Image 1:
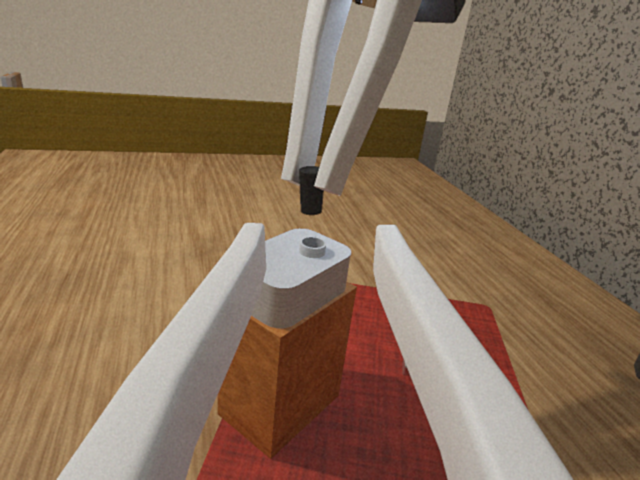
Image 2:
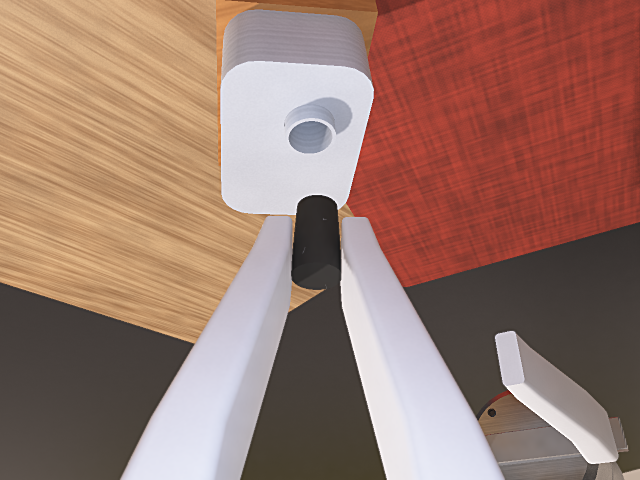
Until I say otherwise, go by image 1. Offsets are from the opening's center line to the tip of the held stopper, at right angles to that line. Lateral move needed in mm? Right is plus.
3 mm
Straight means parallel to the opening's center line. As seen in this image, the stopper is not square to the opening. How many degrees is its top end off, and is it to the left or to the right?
5 degrees, to the left
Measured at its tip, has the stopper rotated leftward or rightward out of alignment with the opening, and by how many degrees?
Rightward, 5°
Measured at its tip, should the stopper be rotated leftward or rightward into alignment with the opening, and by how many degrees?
Leftward, 5°
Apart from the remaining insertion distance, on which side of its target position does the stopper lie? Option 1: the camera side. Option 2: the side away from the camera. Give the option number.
1
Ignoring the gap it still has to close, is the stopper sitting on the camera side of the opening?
Yes
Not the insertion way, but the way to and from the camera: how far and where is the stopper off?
7 mm too close to the camera
